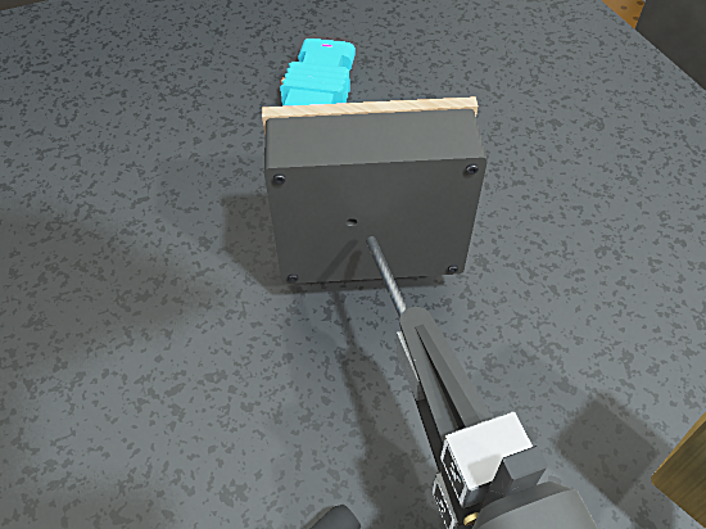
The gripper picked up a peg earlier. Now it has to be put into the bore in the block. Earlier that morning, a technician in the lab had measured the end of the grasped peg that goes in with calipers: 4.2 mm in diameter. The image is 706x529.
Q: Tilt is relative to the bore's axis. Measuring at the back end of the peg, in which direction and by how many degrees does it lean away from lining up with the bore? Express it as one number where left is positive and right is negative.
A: -14°

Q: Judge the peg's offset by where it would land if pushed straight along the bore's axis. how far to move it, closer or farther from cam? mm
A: closer, 3.7 mm

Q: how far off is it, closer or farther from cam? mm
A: farther, 3.7 mm

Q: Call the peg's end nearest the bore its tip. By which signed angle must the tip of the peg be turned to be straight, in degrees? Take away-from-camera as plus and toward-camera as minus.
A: -3°

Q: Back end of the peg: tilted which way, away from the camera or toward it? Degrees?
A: Toward the camera, 3°

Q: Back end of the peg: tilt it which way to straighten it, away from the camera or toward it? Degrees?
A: Away from the camera, 3°

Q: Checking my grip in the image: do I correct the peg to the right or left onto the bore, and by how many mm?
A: Left, 7.2 mm

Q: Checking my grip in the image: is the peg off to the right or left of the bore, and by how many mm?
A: Right, 7.2 mm
